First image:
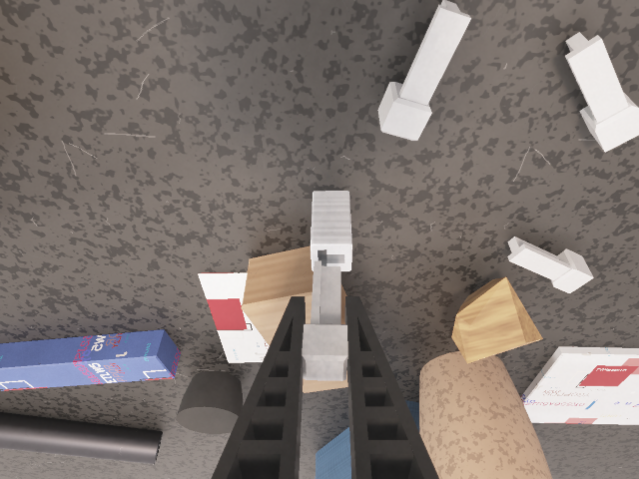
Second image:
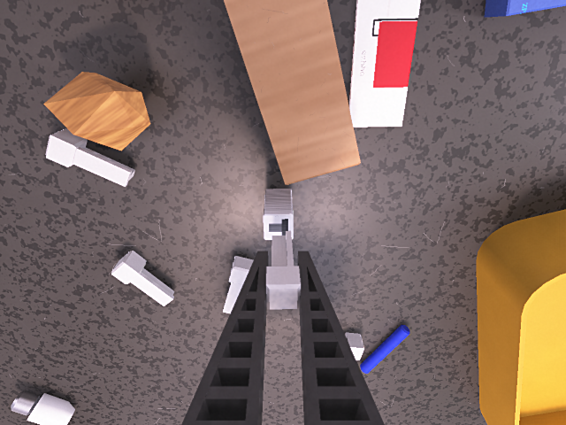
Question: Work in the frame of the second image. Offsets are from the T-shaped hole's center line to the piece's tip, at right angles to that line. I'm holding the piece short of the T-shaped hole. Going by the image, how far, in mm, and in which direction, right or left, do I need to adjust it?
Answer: 1.3 mm, left
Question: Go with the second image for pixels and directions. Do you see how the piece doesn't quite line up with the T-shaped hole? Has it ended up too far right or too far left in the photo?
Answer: It's ended up too far right.
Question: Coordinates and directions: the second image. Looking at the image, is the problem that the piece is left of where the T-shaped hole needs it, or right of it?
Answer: It's right of it.
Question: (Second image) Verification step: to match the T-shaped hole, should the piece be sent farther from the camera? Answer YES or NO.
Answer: NO
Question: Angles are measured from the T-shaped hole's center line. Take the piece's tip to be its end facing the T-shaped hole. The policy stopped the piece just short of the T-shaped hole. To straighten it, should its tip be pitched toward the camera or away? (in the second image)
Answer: Its tip should be pitched away from the camera.
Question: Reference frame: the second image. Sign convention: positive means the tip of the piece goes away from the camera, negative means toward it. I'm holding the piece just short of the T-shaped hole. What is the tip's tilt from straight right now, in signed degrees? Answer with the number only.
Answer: -2
